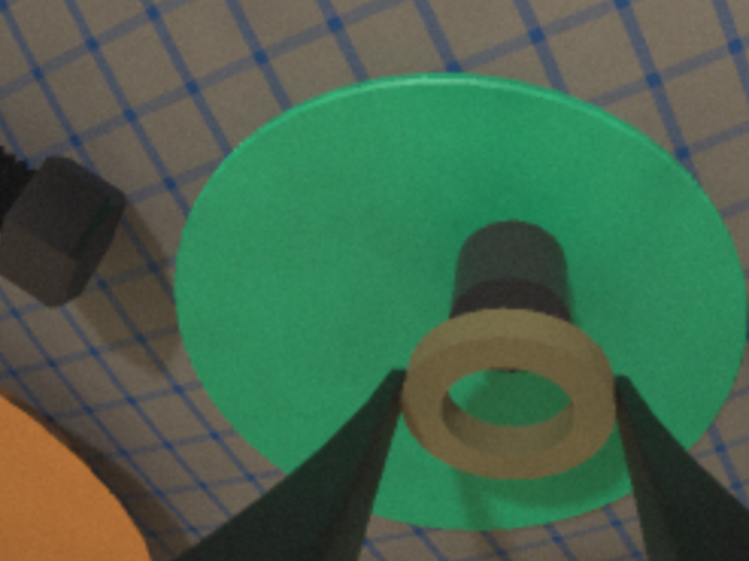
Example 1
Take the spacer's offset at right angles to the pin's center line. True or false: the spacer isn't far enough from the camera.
False
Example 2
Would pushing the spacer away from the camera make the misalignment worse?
Yes
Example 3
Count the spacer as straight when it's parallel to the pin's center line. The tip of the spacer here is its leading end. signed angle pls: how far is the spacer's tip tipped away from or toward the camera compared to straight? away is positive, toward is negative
-3°
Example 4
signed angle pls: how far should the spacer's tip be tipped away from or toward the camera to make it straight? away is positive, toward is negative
+3°
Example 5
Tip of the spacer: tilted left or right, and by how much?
Right by 2°
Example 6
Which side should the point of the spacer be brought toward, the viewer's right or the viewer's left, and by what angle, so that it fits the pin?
The viewer's left, 2°
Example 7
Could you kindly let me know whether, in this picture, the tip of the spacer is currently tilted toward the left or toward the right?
The tip is tilted toward the right.
